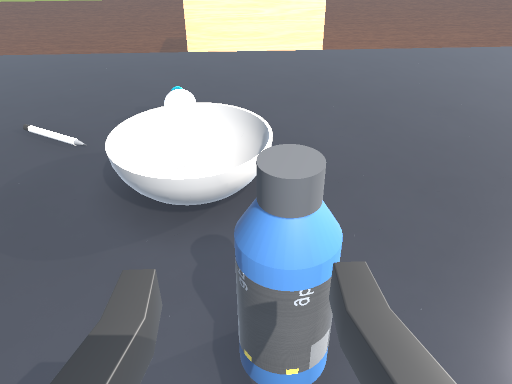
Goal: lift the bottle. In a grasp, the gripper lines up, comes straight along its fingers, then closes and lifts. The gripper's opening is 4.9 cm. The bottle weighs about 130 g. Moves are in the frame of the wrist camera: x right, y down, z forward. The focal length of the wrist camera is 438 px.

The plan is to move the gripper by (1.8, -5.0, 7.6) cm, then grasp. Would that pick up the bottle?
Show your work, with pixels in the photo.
Open fingertips: (235, 142) and (342, 139)
Their height above the table: 11.8 cm
Way in: clear.
The fingers overlap it by 4.1 cm from their tips.
Width at the pads: 2.3 cm
Once gripped, the pads press on it about 15° from head-on.
Weight: about 130 g
Center of mass: (285, 284)
The pads can hold that.
Answer: Yes
